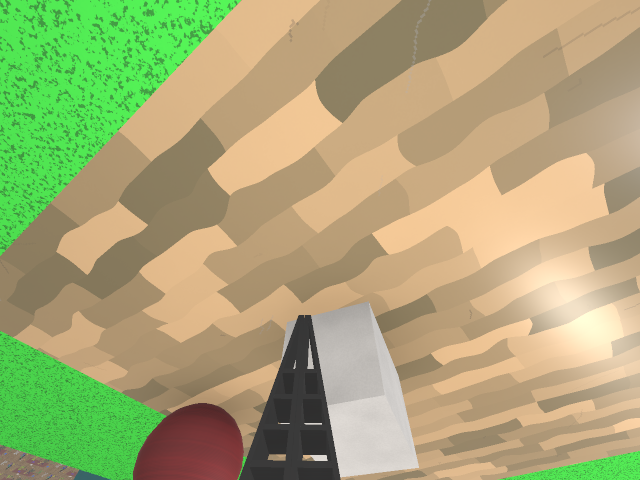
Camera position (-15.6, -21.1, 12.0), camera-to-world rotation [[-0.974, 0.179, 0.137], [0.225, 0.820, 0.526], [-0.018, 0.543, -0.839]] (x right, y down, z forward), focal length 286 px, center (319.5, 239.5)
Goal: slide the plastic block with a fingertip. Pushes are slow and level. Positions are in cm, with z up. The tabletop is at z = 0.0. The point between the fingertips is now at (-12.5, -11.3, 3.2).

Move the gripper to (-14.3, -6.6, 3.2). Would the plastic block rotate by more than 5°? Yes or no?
Yes

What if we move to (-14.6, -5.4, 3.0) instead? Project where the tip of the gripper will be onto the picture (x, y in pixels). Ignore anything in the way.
(367, 386)

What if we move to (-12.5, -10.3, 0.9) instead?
(312, 302)

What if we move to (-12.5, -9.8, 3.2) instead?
(312, 344)

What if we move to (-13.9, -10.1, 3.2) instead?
(340, 336)
